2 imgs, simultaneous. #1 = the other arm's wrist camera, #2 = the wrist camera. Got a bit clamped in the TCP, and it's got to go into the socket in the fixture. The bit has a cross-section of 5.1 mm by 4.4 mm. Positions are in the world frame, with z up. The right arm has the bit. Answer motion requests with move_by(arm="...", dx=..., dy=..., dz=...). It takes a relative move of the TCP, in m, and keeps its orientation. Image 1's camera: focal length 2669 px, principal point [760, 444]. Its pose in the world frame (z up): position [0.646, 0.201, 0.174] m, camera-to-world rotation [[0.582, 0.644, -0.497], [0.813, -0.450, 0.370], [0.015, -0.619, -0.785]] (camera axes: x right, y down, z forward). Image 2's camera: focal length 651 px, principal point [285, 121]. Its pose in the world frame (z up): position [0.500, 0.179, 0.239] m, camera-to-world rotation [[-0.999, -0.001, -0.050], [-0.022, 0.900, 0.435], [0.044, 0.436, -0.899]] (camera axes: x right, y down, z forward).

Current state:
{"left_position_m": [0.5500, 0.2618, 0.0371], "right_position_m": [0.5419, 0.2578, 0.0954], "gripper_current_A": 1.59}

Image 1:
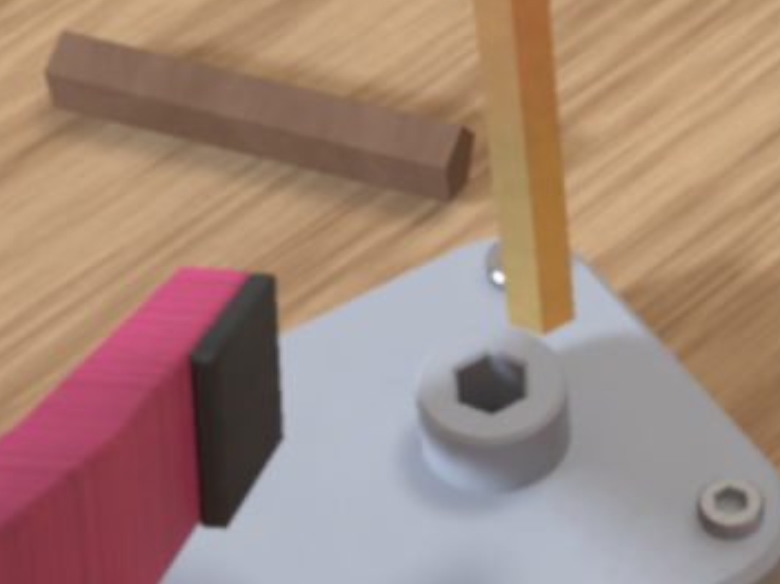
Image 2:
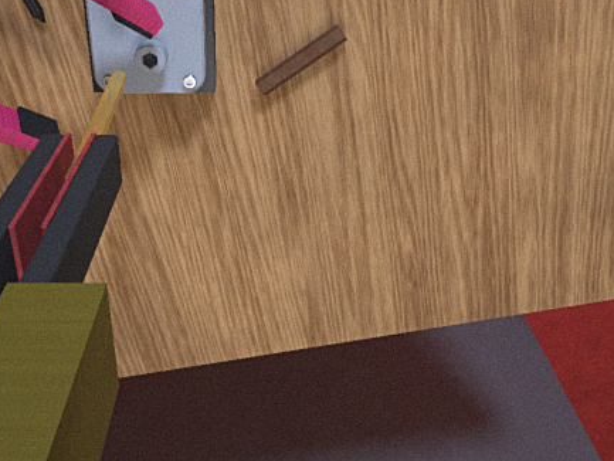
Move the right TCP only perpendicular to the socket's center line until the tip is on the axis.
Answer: move_by(arm="right", dx=-0.0077, dy=-0.0003, dz=0.0000)
